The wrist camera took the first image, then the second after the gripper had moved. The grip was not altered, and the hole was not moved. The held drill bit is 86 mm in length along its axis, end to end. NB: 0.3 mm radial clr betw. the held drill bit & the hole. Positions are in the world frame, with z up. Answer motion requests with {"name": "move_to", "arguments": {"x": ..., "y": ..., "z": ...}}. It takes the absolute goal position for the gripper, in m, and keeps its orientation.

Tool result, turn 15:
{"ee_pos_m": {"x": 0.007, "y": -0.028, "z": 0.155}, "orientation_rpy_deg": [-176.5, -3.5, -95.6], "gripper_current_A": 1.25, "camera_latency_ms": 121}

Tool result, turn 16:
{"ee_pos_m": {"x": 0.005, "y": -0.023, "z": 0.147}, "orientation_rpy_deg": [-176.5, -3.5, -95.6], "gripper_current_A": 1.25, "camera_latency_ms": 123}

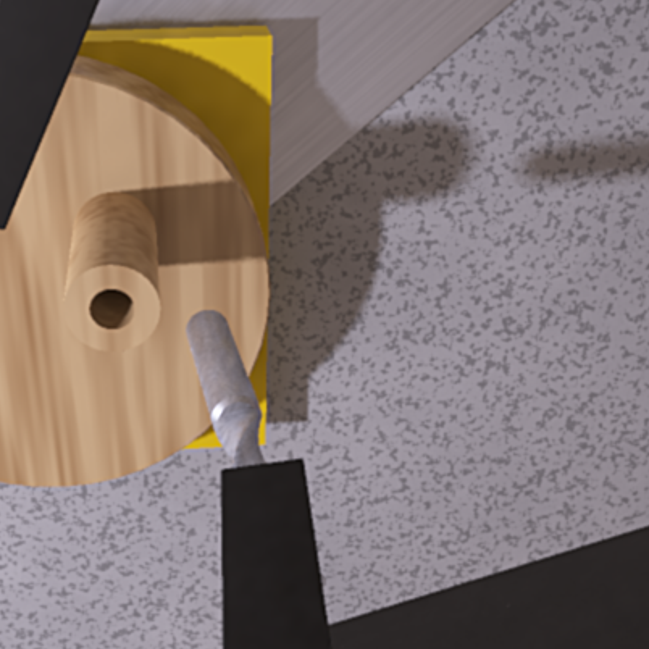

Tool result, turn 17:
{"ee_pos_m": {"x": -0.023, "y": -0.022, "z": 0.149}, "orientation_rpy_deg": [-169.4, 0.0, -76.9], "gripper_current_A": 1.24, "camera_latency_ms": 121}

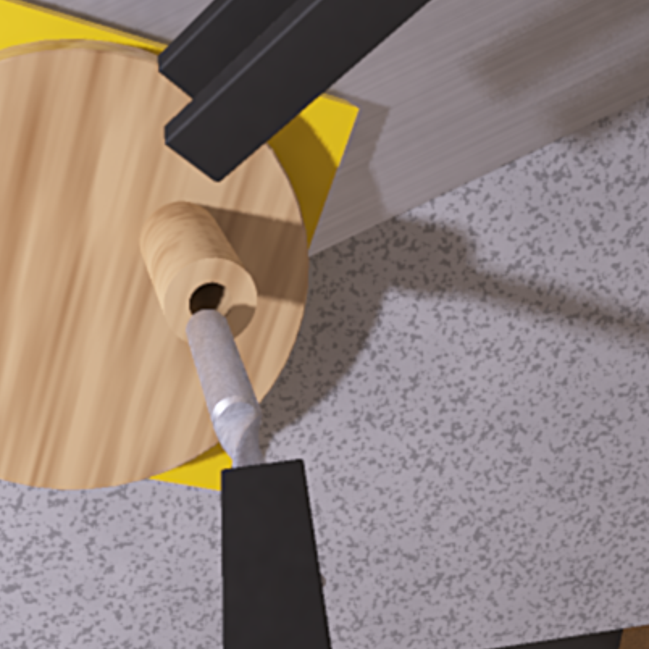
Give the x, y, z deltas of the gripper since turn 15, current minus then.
{"x": -0.030, "y": 0.006, "z": -0.006}
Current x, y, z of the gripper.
{"x": -0.023, "y": -0.022, "z": 0.149}
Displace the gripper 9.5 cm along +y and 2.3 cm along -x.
{"name": "move_to", "arguments": {"x": -0.046, "y": 0.073, "z": 0.149}}
